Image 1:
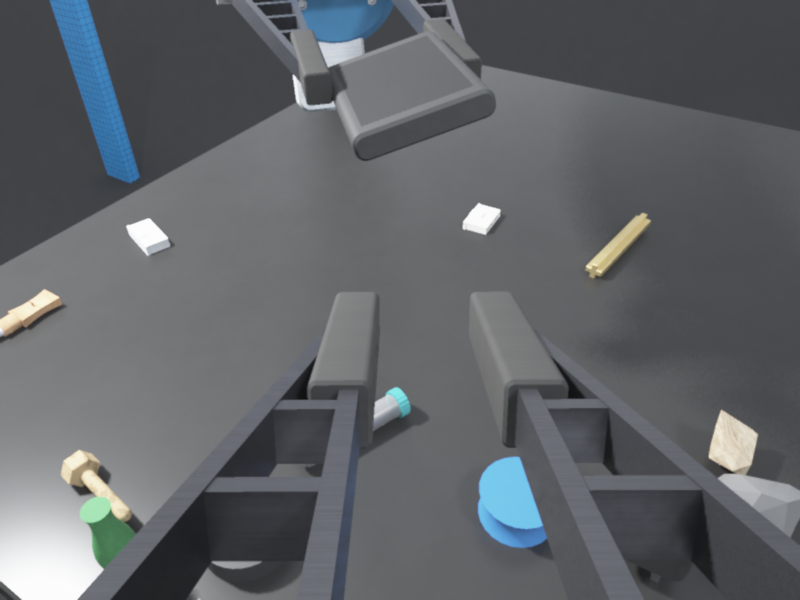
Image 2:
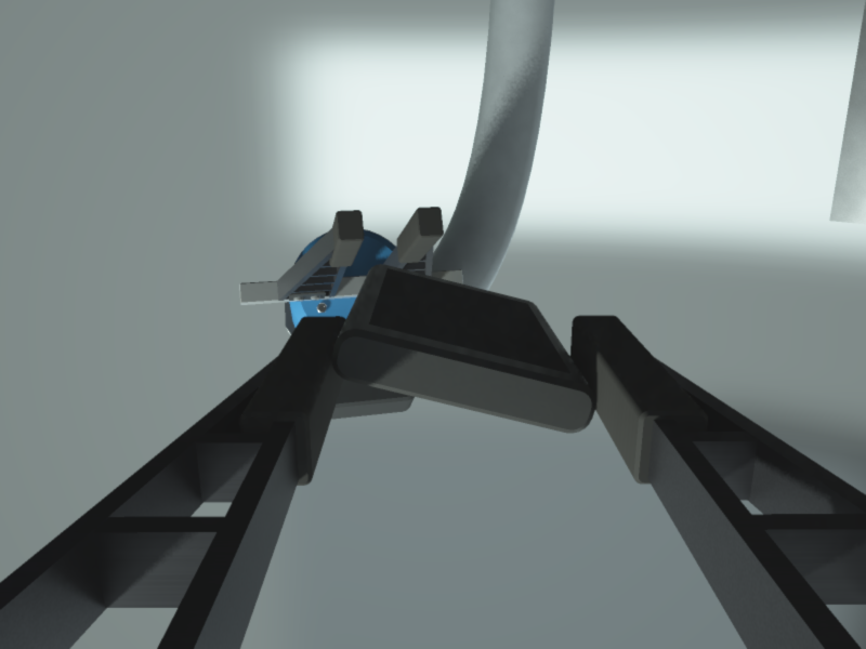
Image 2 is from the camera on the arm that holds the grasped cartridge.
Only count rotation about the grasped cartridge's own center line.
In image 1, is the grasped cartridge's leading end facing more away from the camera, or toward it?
Toward
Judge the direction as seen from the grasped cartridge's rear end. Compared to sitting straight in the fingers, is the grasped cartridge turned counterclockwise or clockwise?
Clockwise
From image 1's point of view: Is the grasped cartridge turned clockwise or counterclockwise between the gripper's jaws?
Counterclockwise
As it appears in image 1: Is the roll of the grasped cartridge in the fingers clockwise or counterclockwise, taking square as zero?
Counterclockwise
